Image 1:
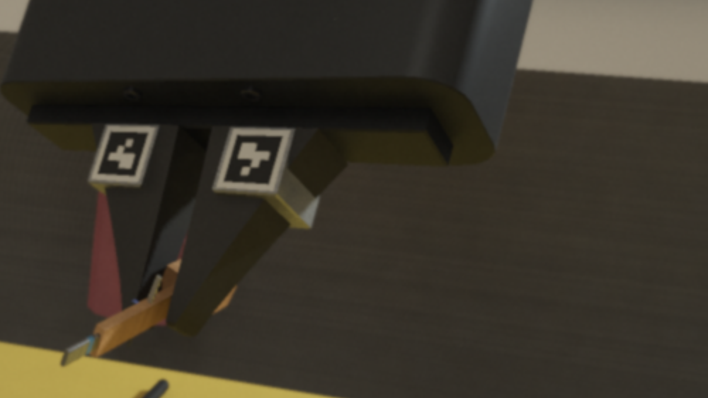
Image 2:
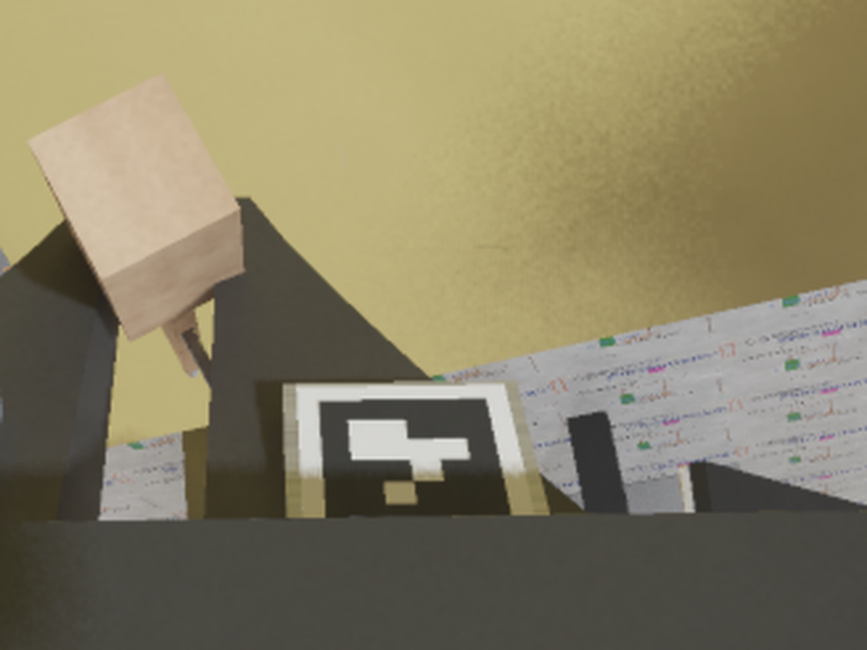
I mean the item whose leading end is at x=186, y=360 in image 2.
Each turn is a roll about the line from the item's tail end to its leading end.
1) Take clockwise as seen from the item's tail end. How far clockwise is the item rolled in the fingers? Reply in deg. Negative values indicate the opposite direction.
-28
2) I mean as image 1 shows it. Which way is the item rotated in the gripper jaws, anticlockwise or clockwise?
clockwise
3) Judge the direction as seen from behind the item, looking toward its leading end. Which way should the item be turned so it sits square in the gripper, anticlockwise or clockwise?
clockwise
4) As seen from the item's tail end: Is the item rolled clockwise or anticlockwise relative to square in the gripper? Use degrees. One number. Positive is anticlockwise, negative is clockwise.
+28
